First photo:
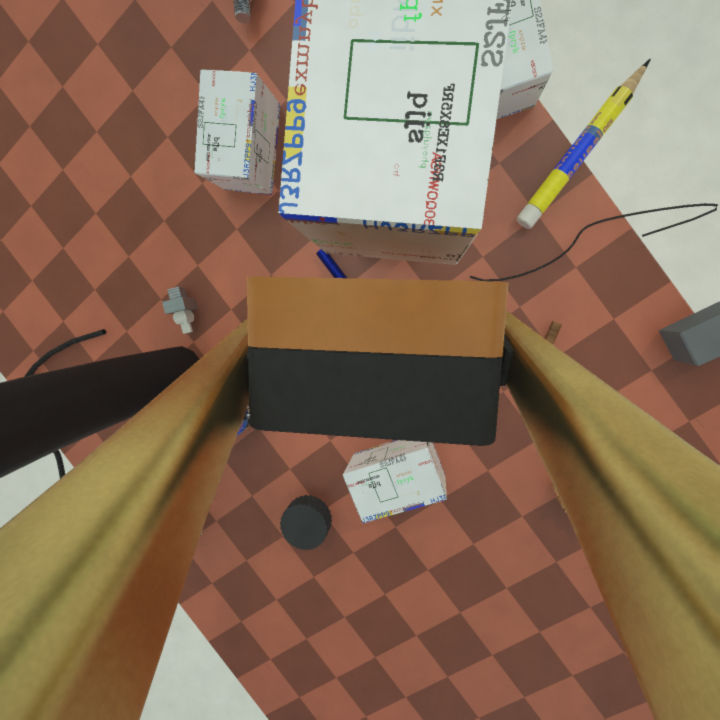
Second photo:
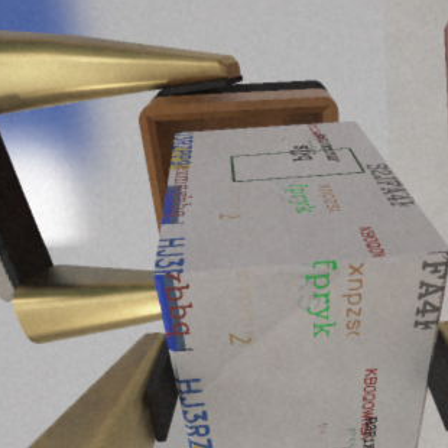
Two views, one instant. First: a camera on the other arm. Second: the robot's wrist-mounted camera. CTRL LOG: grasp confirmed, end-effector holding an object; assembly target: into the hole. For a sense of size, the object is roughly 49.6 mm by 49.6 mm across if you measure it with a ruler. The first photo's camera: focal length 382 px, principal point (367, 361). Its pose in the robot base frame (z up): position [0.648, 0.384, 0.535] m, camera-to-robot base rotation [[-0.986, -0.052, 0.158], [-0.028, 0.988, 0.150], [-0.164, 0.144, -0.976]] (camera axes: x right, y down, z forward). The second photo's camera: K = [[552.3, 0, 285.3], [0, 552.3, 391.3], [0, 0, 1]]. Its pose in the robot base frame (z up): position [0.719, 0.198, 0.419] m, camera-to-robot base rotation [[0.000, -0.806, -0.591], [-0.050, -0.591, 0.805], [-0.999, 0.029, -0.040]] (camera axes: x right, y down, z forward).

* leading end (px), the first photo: (384, 245)
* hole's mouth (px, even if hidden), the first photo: (382, 285)
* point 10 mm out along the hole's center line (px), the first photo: (383, 249)
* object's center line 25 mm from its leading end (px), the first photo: (393, 160)
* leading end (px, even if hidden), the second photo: (270, 213)
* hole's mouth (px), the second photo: (246, 203)
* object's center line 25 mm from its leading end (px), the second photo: (278, 250)
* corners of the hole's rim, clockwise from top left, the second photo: (153, 122), (323, 113), (323, 271), (180, 280)
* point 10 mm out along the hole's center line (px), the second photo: (245, 213)
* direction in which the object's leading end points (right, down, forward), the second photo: [-0.11, -0.64, 0.76]
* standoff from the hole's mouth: 0.012 m
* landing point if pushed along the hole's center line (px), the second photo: (270, 200)
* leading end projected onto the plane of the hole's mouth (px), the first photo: (383, 286)

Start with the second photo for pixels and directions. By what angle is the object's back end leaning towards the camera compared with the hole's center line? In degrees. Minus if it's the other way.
-4.0

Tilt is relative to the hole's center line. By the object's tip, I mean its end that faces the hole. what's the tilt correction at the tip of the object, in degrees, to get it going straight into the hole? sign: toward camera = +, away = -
-4.0°

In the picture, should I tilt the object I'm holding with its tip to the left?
No

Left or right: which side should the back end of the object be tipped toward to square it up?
Left

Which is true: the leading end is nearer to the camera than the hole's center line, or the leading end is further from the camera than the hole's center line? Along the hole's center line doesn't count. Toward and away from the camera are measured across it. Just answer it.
nearer

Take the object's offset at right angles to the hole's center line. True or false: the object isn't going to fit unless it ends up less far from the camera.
False

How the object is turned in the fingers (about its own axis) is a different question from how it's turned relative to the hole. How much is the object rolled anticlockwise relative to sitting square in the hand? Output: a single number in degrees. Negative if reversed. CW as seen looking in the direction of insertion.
-0.3
